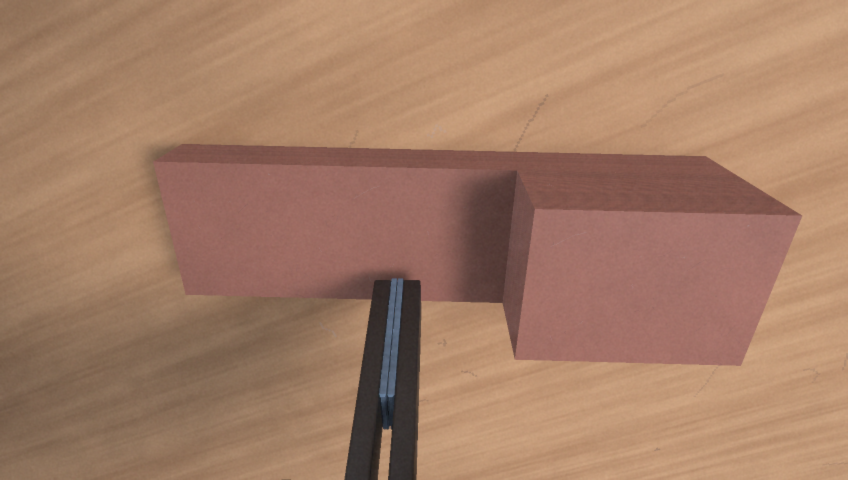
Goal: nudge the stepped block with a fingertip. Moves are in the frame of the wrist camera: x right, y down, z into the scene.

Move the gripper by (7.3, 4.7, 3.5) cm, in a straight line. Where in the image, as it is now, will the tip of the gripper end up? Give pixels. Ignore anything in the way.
(617, 421)

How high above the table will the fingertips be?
0.8 cm

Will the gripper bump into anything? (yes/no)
no

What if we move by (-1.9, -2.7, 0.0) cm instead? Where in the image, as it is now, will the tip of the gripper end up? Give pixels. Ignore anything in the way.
(327, 195)

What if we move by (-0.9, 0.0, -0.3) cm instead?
(363, 296)

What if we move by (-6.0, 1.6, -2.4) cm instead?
(118, 379)
